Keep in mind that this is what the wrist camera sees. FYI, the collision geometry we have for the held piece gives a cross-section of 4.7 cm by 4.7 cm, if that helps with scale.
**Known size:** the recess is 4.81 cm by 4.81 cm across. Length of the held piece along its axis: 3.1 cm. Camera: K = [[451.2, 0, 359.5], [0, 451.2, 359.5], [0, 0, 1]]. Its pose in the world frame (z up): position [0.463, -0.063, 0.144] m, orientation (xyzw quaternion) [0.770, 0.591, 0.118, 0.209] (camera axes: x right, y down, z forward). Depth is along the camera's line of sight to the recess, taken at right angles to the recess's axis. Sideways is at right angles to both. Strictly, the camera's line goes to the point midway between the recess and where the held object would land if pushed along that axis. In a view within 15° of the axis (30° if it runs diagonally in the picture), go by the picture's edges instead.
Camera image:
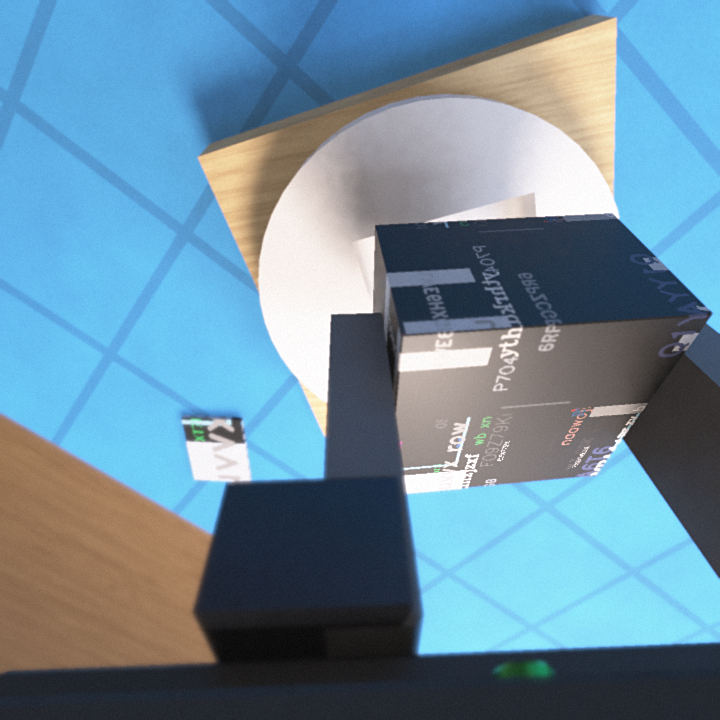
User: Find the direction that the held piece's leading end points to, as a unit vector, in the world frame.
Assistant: [-0.34, -0.07, -0.94]

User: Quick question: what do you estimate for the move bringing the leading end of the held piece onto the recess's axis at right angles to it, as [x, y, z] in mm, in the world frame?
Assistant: [9.2, -2.0, -1.1]

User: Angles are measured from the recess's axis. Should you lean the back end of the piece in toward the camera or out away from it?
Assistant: toward

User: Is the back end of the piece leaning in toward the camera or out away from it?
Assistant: away

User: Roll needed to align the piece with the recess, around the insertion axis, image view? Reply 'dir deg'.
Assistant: ccw 16

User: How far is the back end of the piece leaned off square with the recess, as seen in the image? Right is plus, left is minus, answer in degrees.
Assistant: 2°

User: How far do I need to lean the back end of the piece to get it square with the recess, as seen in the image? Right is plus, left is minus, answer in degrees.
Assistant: -2°

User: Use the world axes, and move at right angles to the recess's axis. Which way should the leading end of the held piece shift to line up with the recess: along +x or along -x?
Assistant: +x

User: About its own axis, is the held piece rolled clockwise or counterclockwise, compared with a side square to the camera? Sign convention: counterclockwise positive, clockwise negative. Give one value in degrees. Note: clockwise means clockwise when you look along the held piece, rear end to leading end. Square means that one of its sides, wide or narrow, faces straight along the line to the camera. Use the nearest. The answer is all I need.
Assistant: -27

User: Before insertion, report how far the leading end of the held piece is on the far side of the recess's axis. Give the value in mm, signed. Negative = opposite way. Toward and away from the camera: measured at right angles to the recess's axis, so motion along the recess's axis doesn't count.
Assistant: -8.9

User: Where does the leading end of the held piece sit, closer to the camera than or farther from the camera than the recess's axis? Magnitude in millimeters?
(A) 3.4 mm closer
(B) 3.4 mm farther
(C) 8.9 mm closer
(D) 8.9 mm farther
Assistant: C

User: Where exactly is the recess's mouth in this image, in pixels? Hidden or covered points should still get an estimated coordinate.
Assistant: (455, 298)

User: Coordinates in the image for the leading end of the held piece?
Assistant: (473, 312)

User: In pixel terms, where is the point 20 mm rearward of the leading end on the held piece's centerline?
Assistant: (501, 376)

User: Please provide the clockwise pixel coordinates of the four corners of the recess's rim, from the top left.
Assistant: (352, 242), (534, 191), (546, 347), (394, 379)

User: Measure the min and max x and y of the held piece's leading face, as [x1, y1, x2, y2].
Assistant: [370, 212, 612, 386]

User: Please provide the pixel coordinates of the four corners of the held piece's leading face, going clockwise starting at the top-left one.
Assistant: (374, 224), (612, 212), (542, 373), (370, 386)

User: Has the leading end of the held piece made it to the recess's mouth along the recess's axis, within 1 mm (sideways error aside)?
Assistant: No

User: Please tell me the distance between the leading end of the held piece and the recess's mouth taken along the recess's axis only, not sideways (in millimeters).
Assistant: 26.2

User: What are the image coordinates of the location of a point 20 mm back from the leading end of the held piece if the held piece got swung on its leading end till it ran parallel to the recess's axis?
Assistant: (491, 361)

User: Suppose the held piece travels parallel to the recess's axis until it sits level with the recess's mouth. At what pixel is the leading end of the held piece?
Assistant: (457, 267)
